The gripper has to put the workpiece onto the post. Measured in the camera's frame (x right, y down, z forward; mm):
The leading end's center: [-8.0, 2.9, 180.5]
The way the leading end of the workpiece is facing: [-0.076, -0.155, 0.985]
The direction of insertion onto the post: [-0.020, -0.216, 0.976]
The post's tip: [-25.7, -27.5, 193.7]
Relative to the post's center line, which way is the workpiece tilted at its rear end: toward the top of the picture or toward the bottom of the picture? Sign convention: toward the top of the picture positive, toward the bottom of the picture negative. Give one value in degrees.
4

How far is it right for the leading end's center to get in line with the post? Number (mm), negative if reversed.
-17.3

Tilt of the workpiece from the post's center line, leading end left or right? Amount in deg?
left, 3°

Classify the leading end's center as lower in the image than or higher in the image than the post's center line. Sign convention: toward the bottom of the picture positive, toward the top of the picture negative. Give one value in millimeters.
26.9
